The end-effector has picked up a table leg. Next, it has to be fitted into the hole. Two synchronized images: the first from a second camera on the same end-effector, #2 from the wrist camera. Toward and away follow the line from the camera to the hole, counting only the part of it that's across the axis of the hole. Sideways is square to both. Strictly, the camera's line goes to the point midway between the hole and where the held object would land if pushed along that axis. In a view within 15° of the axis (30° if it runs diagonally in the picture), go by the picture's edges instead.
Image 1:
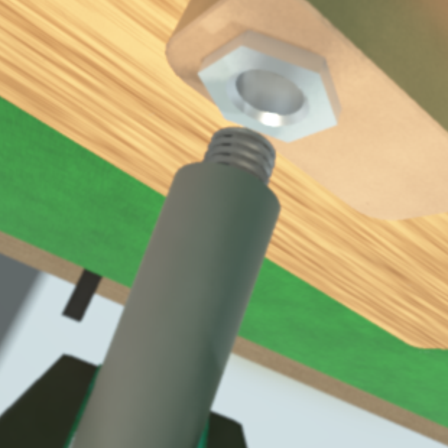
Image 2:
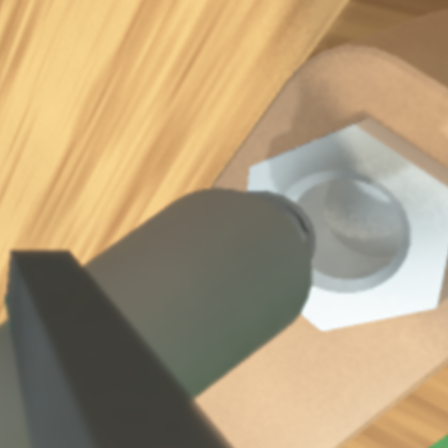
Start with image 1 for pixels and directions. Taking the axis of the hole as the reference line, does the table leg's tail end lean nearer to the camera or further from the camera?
Nearer
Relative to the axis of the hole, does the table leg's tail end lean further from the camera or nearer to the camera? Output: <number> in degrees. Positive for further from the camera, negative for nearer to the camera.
-5.2
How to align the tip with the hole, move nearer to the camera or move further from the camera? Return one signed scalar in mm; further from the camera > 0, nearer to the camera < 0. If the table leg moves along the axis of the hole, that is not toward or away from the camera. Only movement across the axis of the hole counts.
-6.3
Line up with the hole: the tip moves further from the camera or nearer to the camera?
Nearer
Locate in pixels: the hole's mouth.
[267, 99]
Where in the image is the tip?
[244, 147]
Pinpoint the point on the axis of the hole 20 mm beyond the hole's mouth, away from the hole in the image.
[239, 171]
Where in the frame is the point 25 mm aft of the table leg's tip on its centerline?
[209, 241]
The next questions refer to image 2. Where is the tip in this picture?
[263, 238]
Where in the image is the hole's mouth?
[337, 233]
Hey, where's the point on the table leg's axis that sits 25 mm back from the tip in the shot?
[184, 295]
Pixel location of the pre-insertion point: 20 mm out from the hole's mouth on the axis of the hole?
[271, 272]
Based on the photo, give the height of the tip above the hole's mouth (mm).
10.4 mm
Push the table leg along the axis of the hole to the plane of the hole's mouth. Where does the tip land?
[296, 219]
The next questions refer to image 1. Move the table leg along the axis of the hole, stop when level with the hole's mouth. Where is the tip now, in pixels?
[258, 111]
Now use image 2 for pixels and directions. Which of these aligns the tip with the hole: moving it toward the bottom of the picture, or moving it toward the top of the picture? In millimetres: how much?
Down, 5.0 mm
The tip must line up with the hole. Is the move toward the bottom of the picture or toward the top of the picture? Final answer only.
Down
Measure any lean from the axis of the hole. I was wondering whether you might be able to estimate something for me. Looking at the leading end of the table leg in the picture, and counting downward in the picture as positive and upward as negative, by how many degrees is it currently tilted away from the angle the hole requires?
-4.1°
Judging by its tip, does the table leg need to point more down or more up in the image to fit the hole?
down
